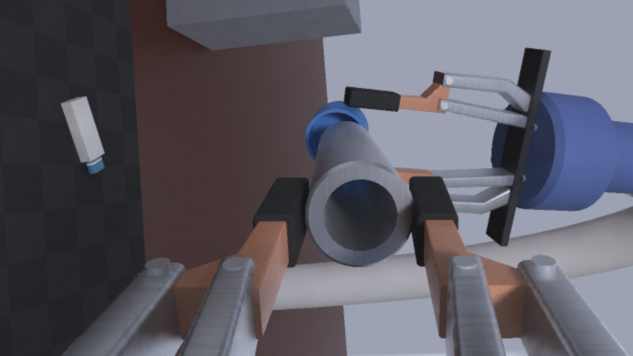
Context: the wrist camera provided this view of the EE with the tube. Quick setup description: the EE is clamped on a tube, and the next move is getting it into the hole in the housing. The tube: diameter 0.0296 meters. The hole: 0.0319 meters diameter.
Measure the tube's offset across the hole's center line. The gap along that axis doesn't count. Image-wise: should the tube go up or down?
Up

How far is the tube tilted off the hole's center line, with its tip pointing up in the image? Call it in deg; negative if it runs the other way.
-8

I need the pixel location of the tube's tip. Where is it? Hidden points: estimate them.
(346, 148)

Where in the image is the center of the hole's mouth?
(336, 140)

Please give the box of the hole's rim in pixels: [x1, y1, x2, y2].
[308, 112, 364, 167]

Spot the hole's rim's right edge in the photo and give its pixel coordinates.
(364, 140)

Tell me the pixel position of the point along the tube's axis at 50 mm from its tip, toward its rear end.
(349, 163)

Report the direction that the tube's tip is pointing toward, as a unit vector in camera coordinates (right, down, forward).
[-0.07, -0.15, 0.99]

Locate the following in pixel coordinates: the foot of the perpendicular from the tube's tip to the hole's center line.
(334, 146)

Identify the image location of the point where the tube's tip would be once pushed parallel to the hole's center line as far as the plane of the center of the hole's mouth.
(347, 142)

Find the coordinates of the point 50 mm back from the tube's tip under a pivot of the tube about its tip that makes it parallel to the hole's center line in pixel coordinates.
(339, 178)
